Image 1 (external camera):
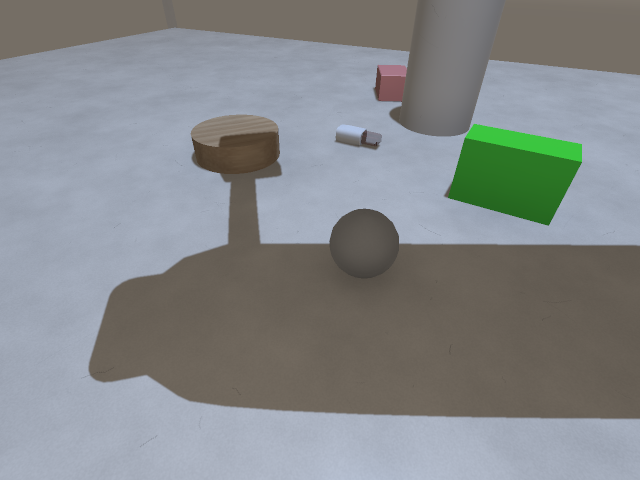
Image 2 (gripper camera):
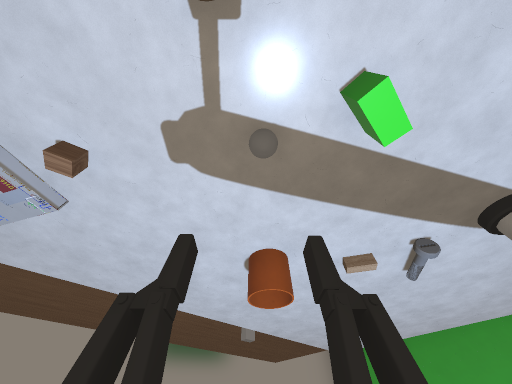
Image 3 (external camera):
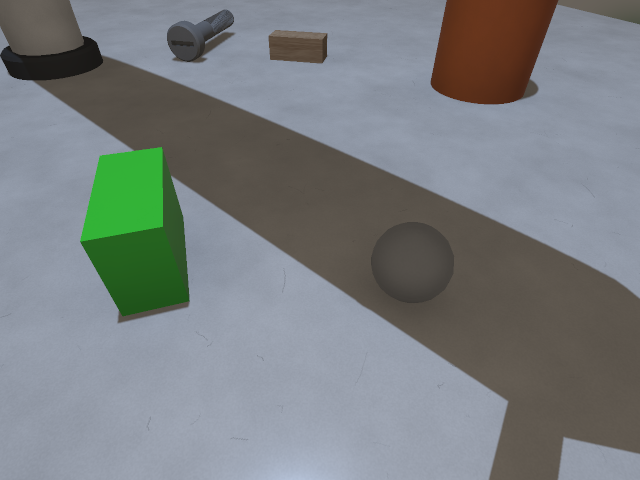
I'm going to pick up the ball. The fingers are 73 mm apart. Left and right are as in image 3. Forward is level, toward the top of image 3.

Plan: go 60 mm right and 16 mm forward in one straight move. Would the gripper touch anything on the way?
No.
